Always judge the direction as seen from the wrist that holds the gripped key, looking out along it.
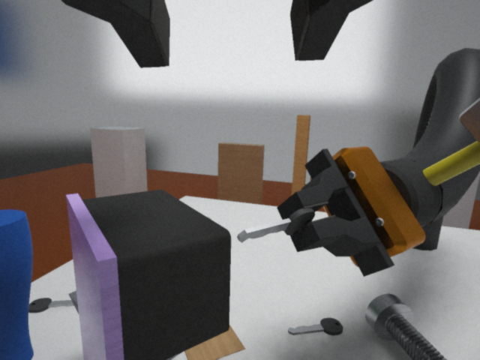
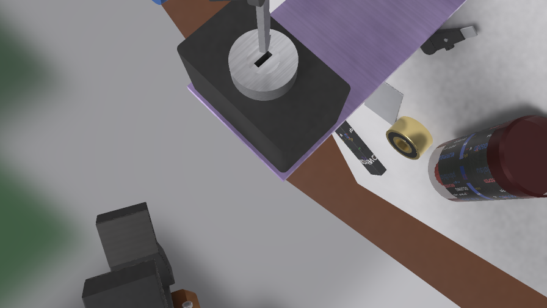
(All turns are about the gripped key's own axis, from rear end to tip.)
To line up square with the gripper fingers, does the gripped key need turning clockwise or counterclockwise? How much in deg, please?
18° counterclockwise

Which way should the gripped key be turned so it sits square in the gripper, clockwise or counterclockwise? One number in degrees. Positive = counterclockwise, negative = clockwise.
+18

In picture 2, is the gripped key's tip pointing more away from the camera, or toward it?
away
